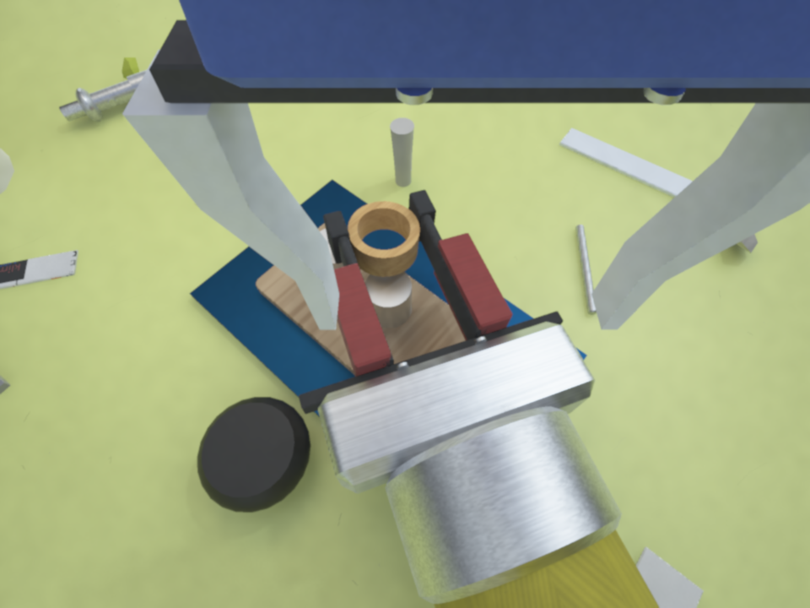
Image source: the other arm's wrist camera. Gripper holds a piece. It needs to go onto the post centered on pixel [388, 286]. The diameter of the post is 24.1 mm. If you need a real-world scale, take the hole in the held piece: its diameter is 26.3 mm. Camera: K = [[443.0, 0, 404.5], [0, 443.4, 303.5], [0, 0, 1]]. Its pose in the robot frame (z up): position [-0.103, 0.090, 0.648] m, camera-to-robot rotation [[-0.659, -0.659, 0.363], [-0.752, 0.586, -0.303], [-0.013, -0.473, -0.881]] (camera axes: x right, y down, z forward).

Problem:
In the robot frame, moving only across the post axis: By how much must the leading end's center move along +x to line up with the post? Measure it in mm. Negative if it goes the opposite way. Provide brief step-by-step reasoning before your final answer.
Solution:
Move right ≈ 0.3 mm, along [-0.58, -0.81, 0.00]
Move to the far side ≈ -21.2 mm, along [0.81, -0.58, 0.00]
x: 0.3 × -0.58 + -21.2 × 0.81 = -17.3 mm
So: -17.3
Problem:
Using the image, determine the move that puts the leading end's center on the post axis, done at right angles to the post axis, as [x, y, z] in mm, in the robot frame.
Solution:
[-17.4, 12.1, 0.0]
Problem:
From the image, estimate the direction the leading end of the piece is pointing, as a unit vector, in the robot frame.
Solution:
[0.02, 0.05, -1.00]
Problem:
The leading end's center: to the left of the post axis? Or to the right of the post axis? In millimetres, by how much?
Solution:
0.3 mm left
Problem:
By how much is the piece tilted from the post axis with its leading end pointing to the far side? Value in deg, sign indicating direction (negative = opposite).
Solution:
-1
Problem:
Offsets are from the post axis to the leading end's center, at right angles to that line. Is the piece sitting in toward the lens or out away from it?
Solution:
out
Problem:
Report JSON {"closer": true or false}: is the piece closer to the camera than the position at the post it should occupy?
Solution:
{"closer": false}
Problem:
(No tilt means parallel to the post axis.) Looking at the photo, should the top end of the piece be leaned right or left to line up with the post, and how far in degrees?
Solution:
Left, 3°
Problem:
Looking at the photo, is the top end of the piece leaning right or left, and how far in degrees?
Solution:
Right, 3°
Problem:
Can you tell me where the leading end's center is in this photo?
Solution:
[384, 248]
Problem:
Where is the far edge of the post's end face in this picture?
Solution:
[386, 266]
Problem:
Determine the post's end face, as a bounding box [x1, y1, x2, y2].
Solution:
[364, 266, 411, 307]
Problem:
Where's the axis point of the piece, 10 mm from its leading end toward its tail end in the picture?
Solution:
[383, 237]
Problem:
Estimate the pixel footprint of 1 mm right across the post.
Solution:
2.0
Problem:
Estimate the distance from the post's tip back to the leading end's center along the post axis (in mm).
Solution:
3.1
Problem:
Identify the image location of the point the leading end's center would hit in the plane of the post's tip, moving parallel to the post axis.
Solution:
[384, 252]
